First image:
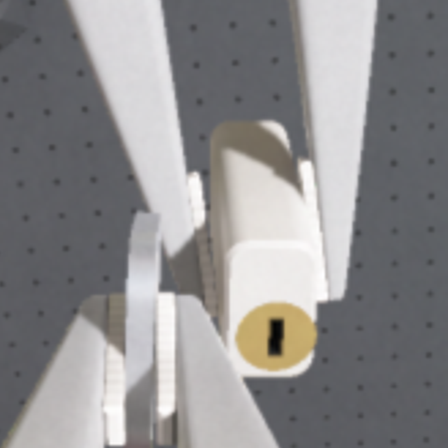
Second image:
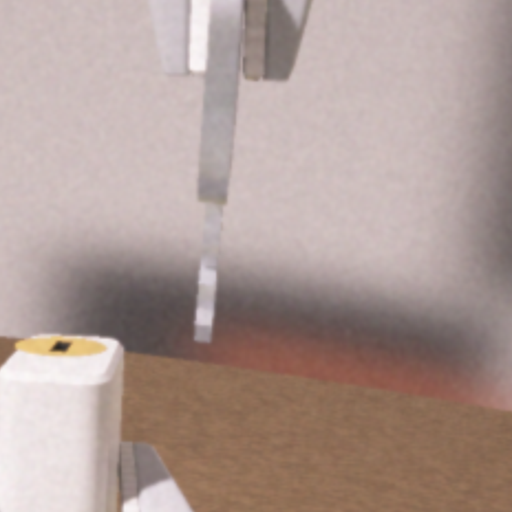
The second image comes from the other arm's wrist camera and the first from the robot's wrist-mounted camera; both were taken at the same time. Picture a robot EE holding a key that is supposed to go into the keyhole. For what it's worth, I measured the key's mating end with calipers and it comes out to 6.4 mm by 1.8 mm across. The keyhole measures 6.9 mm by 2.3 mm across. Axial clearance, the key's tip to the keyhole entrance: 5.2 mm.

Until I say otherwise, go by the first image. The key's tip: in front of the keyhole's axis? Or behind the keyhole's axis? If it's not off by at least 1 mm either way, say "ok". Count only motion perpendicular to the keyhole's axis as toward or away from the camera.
In front
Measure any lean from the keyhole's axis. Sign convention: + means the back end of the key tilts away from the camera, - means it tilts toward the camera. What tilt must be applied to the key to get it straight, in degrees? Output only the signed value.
+17
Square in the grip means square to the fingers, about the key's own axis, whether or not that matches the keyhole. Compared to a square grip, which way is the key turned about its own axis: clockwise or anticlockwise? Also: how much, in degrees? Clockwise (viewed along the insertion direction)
Clockwise, 2 deg
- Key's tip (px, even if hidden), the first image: [151, 276]
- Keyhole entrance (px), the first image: [275, 336]
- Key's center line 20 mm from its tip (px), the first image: [146, 308]
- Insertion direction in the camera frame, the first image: [-0.02, -0.51, 0.86]
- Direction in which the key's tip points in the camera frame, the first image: [0.01, -0.23, 0.97]
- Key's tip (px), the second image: [202, 337]
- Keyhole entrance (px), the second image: [61, 346]
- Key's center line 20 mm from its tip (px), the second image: [216, 179]
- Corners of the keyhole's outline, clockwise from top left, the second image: [56, 340], [73, 341], [66, 352], [48, 351]
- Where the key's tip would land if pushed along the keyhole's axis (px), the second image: [200, 380]
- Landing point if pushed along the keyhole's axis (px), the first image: [151, 259]
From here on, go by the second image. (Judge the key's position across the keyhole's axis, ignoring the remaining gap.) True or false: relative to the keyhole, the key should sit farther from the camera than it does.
True
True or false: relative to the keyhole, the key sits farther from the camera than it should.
False
